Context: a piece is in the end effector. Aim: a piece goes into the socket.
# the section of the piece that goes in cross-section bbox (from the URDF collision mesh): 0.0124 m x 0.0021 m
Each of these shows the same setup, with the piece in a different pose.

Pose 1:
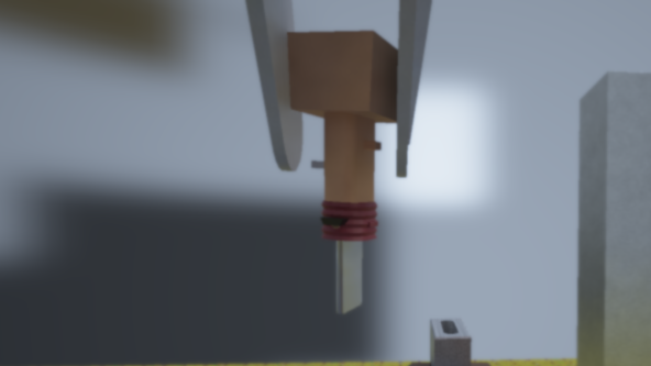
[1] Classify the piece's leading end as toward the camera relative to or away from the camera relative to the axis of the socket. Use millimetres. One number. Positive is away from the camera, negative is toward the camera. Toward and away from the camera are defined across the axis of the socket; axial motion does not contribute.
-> 10.1
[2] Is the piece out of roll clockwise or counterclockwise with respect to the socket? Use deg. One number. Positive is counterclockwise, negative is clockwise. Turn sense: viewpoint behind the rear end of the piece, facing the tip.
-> -20
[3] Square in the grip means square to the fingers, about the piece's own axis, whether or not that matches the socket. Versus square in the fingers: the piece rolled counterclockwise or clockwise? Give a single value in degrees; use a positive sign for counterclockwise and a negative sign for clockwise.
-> -20

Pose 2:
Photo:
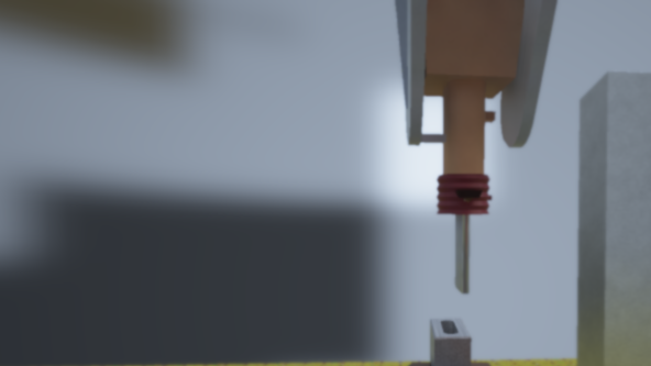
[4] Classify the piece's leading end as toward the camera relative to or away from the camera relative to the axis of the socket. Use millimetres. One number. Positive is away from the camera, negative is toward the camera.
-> 1.8
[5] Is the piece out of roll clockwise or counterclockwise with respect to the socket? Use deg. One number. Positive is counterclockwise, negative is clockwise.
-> 3
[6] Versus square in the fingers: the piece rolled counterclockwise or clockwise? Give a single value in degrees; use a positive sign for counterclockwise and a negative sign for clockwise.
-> 0

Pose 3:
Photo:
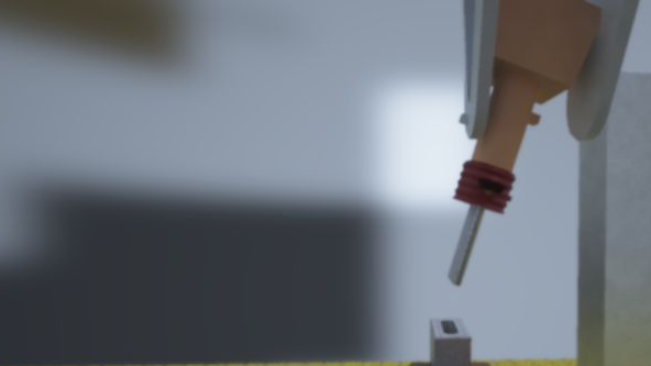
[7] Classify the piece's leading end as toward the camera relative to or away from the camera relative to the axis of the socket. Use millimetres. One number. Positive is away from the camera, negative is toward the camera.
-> -1.8
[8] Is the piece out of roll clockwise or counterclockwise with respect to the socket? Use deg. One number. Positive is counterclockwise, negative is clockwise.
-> 2
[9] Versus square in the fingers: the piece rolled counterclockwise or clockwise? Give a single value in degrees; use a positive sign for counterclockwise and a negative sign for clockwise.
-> 2

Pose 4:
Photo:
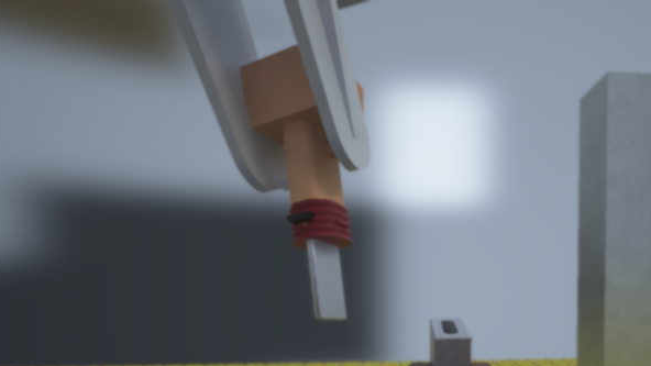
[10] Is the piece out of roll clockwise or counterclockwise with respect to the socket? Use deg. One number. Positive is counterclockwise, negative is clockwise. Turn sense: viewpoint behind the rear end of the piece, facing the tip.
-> -23
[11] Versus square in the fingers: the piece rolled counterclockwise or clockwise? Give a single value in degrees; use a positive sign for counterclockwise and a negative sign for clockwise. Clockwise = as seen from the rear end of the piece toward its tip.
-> -5

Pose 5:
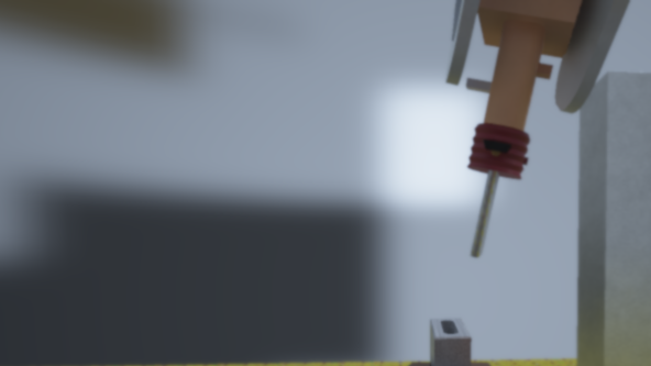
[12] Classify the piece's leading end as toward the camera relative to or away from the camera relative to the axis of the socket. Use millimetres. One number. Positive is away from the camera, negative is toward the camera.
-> -5.9
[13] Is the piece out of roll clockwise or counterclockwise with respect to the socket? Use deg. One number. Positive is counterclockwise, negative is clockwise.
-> -14
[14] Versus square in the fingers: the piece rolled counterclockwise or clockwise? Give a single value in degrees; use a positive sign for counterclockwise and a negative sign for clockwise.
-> -14

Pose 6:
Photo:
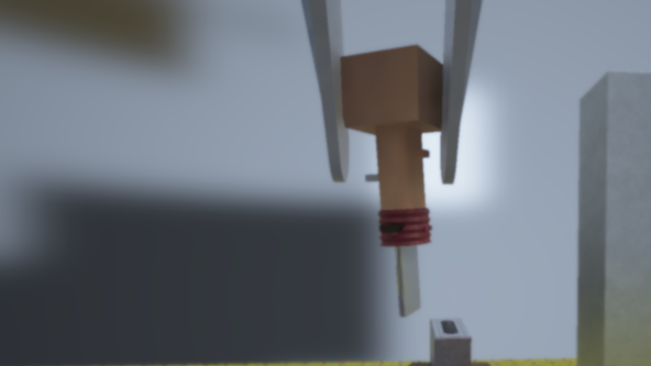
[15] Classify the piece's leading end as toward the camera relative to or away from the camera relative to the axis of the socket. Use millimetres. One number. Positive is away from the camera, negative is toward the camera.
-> 12.0
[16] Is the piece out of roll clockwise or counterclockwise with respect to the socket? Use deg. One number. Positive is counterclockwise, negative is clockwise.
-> -24
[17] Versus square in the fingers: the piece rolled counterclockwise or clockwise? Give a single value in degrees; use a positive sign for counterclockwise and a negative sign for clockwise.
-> -24

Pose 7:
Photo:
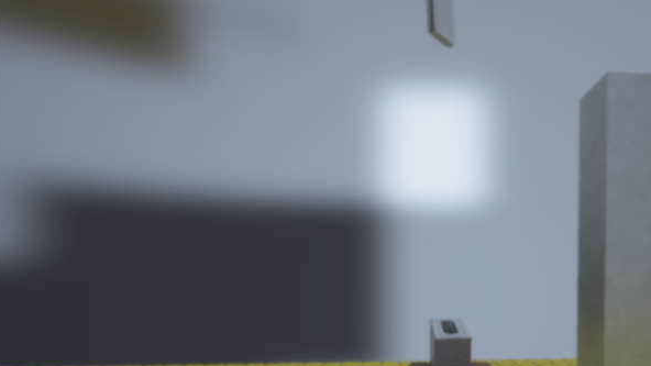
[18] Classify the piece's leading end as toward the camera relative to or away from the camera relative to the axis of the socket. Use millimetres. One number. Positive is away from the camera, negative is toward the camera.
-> -6.7
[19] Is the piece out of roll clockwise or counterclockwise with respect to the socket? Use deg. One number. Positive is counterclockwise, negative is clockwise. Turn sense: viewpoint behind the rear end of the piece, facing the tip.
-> -26
